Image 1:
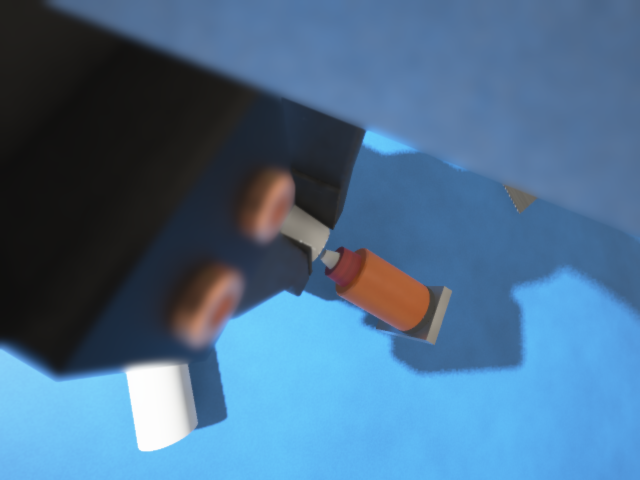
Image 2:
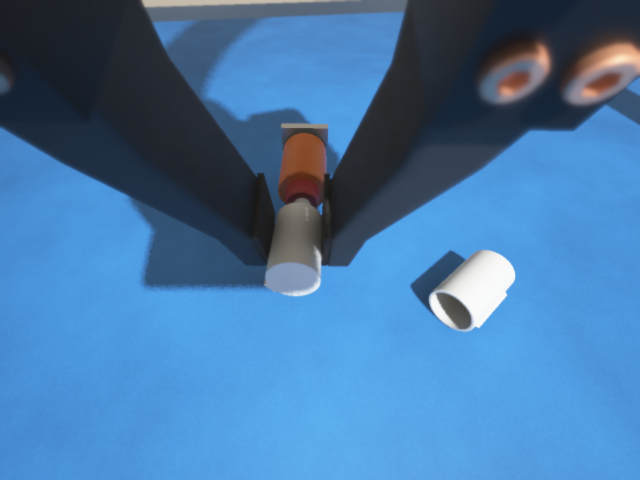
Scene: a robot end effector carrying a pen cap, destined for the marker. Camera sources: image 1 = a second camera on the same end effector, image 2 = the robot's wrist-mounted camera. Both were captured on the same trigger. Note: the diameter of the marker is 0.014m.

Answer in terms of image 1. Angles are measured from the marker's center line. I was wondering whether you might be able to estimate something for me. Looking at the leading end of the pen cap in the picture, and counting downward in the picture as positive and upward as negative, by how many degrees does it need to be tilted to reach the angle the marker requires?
-2.3°
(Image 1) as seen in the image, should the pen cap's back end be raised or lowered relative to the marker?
it should be lowered.
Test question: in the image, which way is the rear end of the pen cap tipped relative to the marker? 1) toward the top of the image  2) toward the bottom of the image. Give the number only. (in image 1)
1
